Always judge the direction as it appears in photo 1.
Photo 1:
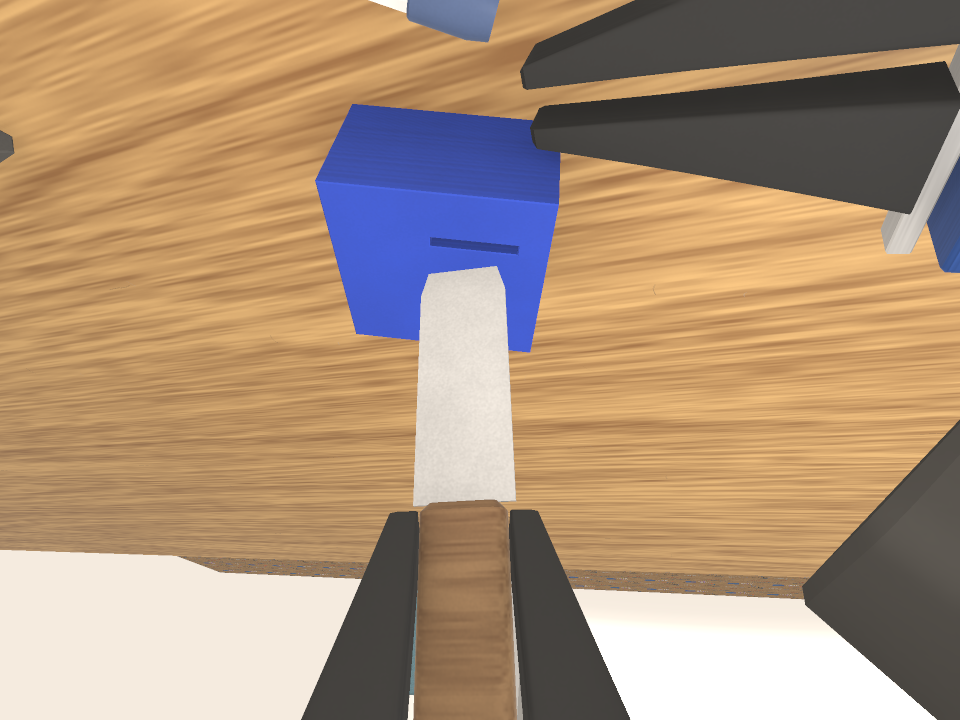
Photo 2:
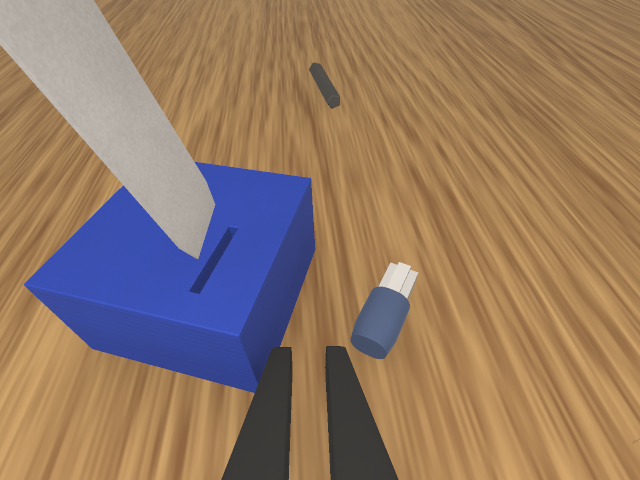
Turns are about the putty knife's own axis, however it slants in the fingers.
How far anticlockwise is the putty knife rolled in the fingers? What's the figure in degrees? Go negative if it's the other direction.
11
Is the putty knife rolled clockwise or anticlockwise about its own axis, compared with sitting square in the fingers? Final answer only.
anticlockwise
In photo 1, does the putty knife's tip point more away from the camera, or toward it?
away
